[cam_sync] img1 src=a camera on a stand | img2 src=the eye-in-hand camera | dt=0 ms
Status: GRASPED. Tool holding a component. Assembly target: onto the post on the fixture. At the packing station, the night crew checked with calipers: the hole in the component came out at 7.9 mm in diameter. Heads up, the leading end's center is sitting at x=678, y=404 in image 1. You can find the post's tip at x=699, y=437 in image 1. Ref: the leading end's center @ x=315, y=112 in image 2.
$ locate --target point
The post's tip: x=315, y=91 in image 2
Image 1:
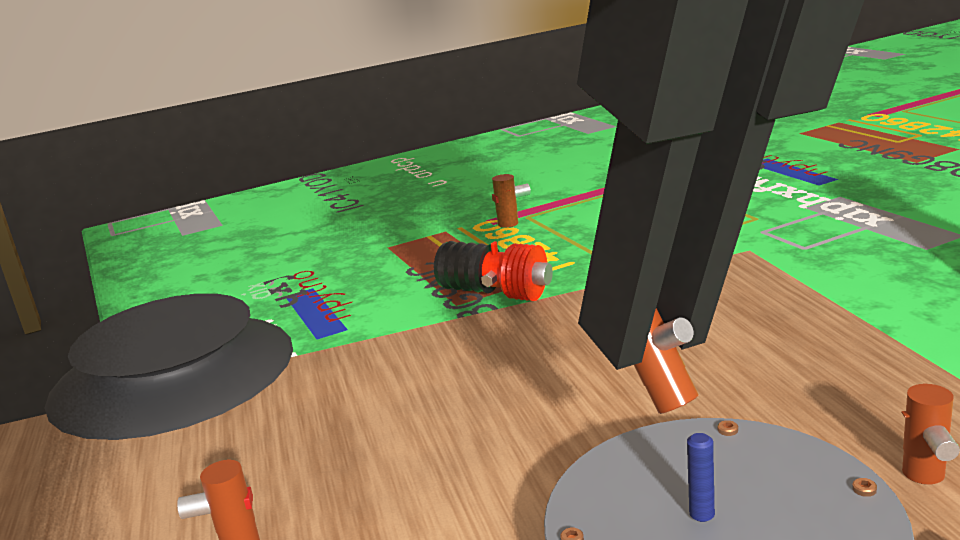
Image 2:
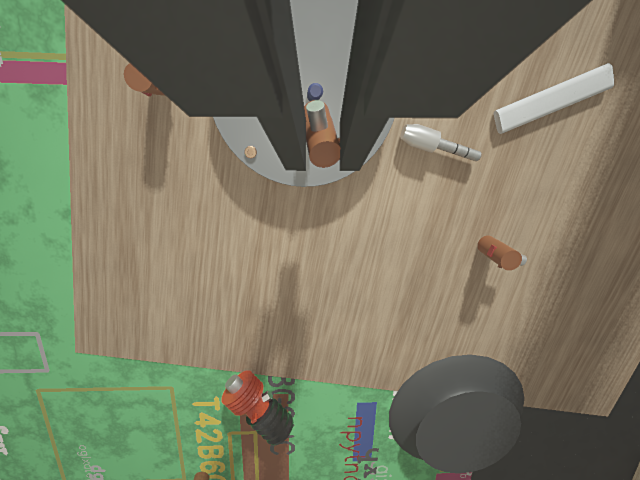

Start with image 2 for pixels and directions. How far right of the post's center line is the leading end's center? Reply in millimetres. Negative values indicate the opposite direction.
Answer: -0.5
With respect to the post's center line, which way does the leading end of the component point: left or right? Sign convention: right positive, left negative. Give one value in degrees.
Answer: -6
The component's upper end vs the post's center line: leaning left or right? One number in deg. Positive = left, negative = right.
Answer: -6
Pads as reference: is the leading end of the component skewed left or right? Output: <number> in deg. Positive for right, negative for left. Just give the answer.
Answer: -9
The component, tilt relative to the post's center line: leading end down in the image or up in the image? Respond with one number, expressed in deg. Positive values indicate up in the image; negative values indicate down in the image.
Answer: 33
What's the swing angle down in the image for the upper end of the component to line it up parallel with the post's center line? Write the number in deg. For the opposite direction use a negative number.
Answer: -33
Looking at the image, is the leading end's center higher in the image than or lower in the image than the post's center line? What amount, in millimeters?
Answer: 9.7 mm lower
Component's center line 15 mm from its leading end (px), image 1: x=655, y=357
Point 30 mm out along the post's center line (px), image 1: x=697, y=344
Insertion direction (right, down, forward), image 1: [0.12, 0.91, 0.39]
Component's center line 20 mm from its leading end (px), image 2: x=321, y=139
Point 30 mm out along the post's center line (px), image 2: x=319, y=84
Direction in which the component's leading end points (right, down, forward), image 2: [-0.15, -0.78, 0.60]
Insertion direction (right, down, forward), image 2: [-0.05, -0.32, 0.95]
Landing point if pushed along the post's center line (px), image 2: x=314, y=113
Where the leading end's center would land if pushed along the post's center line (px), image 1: x=679, y=422
